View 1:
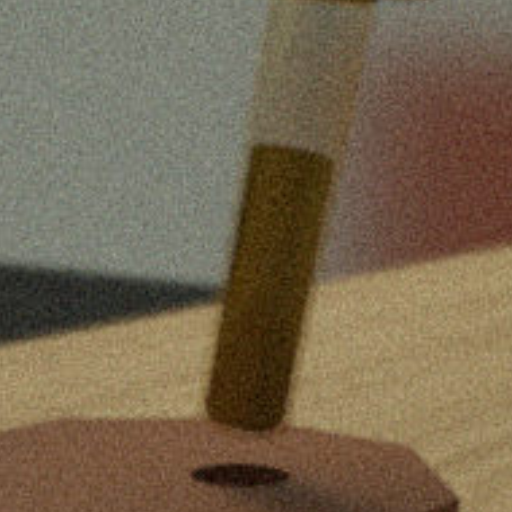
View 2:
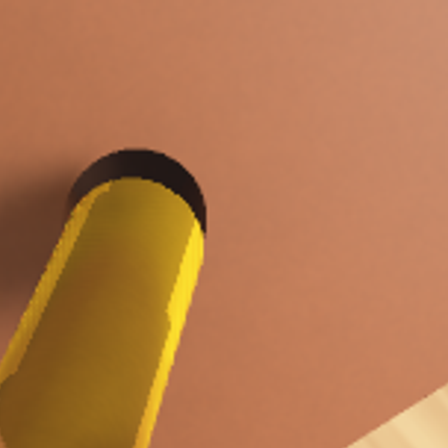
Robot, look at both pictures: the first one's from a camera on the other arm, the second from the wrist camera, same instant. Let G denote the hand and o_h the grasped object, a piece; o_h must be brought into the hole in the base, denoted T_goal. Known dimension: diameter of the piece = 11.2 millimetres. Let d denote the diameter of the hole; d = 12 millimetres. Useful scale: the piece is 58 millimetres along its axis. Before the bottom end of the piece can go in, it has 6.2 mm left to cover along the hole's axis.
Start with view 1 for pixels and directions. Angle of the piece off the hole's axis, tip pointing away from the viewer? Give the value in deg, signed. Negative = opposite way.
7

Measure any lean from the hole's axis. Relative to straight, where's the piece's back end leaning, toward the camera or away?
It's leaning toward the camera.

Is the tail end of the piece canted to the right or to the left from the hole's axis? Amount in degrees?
Right, 9 degrees

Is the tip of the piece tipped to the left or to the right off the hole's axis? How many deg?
Left, 9 degrees
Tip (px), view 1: (241, 424)
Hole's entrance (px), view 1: (239, 475)
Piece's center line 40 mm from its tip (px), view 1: (305, 88)
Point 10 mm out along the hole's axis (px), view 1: (240, 393)
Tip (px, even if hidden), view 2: (135, 242)
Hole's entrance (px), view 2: (134, 221)
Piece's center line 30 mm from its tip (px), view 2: (73, 403)
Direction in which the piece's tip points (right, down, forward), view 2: [0.19, -0.55, 0.81]
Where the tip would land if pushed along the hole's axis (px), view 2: (133, 223)
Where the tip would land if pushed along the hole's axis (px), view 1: (241, 475)
